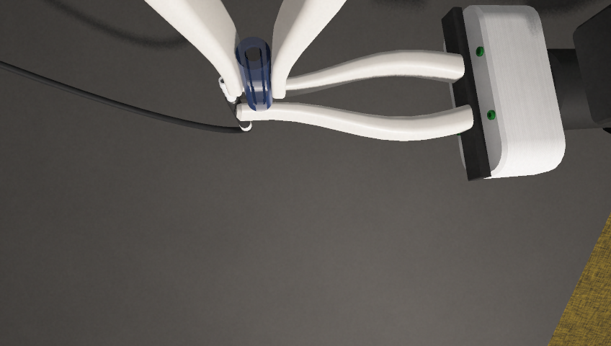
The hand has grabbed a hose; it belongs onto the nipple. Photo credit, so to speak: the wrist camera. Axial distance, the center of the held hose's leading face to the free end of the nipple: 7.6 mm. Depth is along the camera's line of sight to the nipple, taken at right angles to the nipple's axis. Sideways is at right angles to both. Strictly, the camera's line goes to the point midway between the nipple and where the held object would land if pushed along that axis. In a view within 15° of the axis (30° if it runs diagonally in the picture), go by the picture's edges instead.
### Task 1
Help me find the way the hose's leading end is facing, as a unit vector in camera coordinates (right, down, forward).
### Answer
[-0.06, 0.14, 0.99]
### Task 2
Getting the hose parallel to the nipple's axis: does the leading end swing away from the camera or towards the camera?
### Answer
towards
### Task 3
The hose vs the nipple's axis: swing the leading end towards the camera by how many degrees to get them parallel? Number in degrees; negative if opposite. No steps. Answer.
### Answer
3
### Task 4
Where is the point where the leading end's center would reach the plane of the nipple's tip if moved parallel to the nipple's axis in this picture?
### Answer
(261, 105)
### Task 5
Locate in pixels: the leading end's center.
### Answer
(259, 99)
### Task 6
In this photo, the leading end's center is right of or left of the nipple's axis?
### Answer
right
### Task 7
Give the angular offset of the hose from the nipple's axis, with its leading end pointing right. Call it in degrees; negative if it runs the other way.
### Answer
-3
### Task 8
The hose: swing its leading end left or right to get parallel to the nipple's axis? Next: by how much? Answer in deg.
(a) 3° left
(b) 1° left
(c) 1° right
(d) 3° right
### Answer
d
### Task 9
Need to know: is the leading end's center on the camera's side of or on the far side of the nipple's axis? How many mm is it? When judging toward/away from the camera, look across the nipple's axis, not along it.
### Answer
camera's side, 16.6 mm
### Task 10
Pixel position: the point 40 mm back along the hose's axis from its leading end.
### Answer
(254, 60)
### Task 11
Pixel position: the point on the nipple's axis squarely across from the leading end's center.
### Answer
(219, 73)
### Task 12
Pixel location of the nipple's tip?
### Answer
(222, 80)
